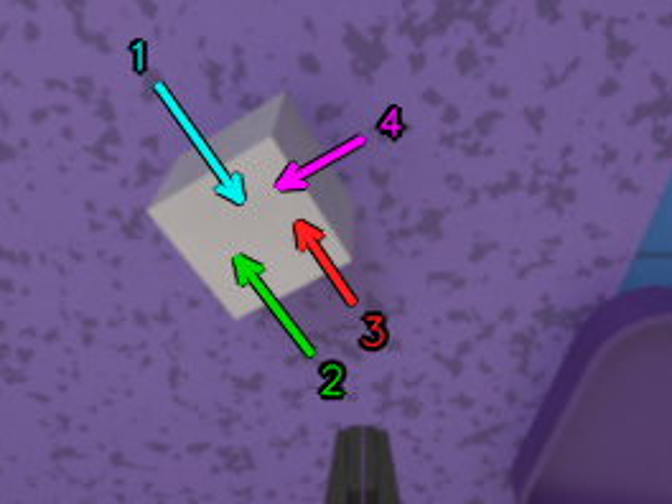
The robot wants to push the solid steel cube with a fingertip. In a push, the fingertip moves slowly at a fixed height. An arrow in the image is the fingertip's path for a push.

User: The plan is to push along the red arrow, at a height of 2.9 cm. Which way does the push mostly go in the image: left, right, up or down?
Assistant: up

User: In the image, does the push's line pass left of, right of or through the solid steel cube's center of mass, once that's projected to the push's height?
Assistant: Right of it

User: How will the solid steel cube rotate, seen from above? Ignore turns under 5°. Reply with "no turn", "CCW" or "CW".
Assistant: CCW
